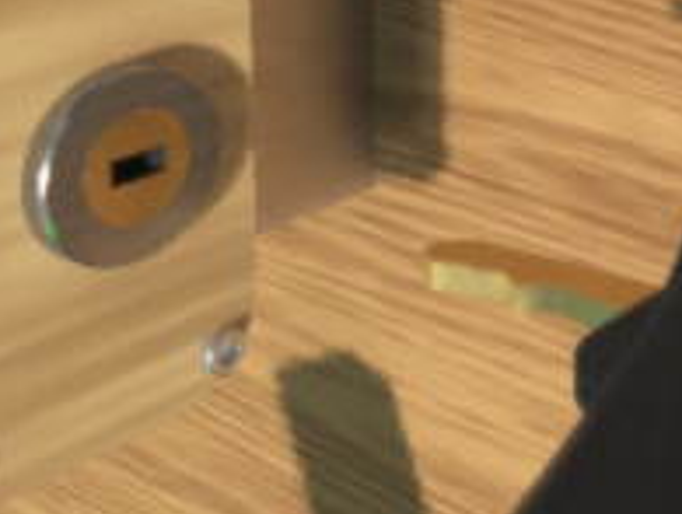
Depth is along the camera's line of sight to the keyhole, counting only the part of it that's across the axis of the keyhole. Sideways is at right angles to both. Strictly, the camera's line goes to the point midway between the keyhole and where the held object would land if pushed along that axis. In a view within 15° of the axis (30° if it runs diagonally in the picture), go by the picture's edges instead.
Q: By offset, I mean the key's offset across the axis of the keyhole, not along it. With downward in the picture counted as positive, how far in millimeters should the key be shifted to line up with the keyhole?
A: -1 mm
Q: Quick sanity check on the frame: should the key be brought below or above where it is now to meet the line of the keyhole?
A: Above
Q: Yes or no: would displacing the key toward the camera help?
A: No
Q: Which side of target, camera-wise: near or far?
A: Near.
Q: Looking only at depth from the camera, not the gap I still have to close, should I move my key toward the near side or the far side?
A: Toward the far side.
